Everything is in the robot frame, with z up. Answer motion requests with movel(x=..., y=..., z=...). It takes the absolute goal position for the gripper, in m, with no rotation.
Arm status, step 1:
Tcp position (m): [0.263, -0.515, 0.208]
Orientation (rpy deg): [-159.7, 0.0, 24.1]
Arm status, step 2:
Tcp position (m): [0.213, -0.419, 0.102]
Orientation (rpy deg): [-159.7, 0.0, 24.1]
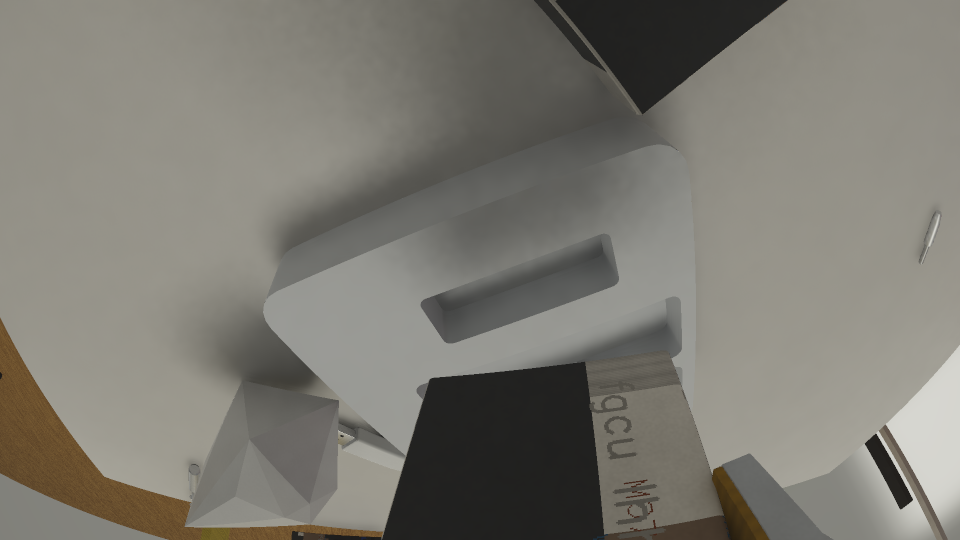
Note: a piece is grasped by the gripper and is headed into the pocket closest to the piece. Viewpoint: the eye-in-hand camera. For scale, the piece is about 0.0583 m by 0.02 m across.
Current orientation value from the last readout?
[-159.7, 0.0, 24.1]

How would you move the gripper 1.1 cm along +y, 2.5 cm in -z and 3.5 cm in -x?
movel(x=0.178, y=-0.408, z=0.077)

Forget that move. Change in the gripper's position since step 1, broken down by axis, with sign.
[-0.050, 0.096, -0.106]

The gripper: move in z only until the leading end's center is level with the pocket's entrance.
movel(x=0.213, y=-0.419, z=0.064)
